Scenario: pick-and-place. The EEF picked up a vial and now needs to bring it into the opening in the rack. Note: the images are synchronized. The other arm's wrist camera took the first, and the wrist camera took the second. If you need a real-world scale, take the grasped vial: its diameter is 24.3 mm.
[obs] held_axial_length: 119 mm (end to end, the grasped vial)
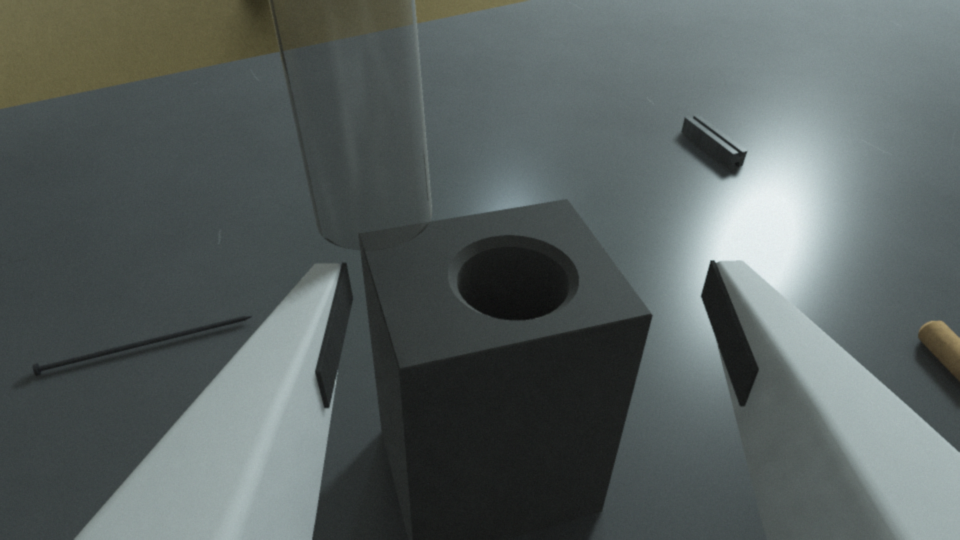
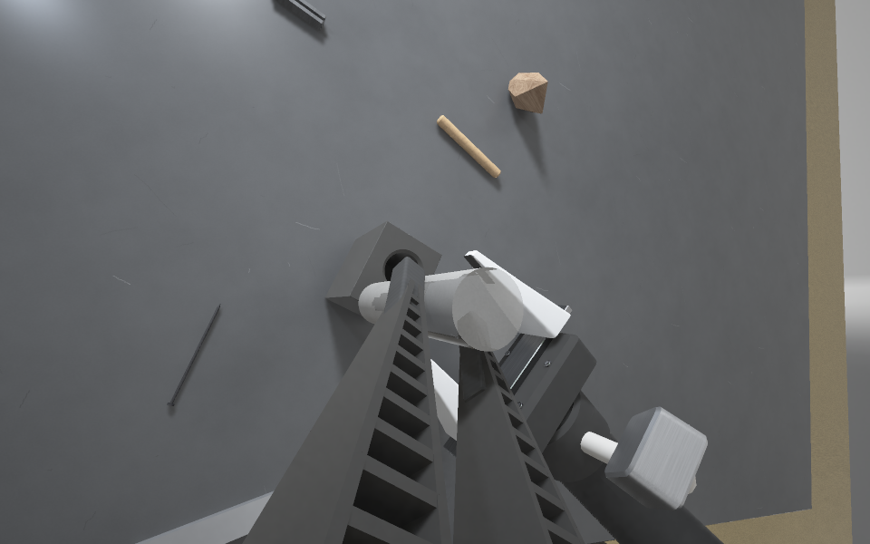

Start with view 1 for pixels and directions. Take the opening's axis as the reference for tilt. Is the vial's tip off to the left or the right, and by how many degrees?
The right, 2.6°
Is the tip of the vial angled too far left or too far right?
Too far right
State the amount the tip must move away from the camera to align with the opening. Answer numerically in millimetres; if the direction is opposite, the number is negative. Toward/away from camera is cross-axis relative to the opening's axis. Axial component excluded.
-2.7
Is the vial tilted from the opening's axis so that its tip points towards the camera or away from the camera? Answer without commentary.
Towards
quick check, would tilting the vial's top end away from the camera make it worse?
yes
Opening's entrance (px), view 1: (513, 274)
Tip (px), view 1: (375, 219)
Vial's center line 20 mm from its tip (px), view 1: (362, 134)
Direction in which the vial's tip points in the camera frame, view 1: [0.03, 0.78, 0.62]
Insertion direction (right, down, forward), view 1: [-0.02, 0.77, 0.64]
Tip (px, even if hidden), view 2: (378, 303)
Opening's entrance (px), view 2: (403, 271)
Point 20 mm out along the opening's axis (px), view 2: (416, 268)
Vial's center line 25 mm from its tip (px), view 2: (391, 303)
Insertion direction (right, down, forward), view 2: [-0.46, 0.08, 0.88]
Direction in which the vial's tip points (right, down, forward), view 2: [-0.41, 0.07, 0.91]
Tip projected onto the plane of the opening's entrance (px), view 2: (371, 303)
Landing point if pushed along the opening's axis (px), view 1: (380, 268)
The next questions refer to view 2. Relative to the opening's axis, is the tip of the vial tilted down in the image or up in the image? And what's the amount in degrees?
0.4 deg up
